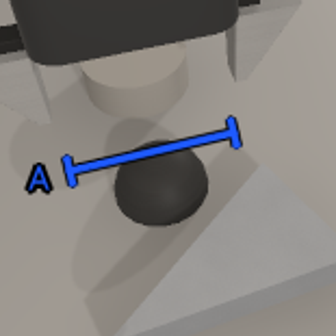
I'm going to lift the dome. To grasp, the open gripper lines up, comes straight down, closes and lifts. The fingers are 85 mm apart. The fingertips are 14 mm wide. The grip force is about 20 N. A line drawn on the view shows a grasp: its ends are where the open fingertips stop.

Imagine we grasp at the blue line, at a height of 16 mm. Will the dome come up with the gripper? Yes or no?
No
